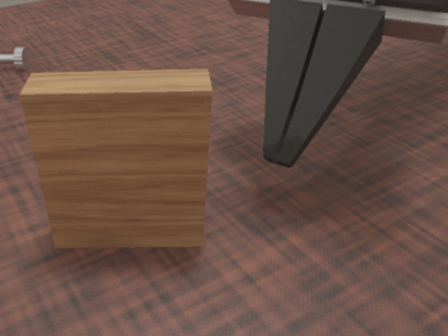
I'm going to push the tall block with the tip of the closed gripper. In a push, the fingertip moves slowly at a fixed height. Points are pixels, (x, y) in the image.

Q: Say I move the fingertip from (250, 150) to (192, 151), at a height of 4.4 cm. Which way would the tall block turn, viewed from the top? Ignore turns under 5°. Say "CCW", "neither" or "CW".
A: neither
